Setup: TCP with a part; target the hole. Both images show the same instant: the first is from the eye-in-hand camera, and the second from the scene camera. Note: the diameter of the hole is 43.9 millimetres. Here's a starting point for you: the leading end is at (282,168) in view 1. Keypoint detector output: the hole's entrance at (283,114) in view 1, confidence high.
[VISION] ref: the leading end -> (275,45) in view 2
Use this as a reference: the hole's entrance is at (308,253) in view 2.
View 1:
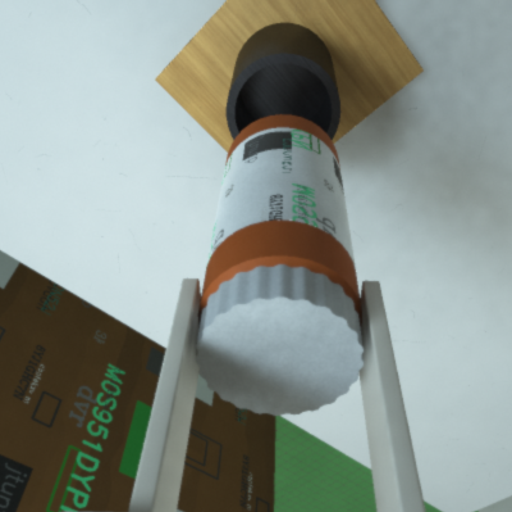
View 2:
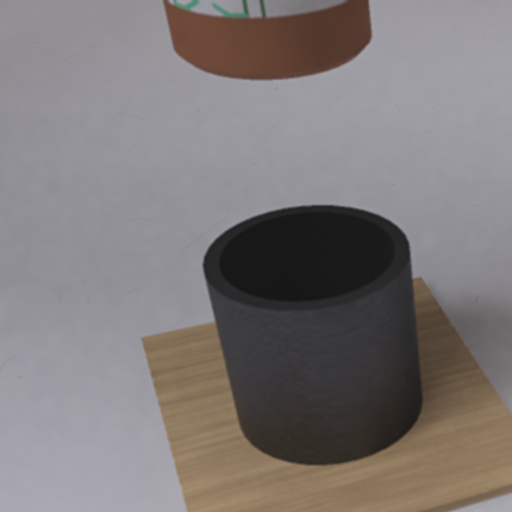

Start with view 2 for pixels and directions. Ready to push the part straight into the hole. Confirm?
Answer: Yes. It's lined up and straight, so guide it straight in.
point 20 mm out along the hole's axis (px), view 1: (282,132)
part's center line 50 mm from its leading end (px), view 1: (280,242)
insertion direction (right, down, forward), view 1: [0.04, -0.67, 0.74]
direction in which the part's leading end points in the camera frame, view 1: [0.04, -0.67, 0.74]
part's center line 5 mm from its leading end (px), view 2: (271,23)
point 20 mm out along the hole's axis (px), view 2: (296,182)
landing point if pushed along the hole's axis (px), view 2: (308,253)
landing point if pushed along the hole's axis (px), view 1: (283,114)
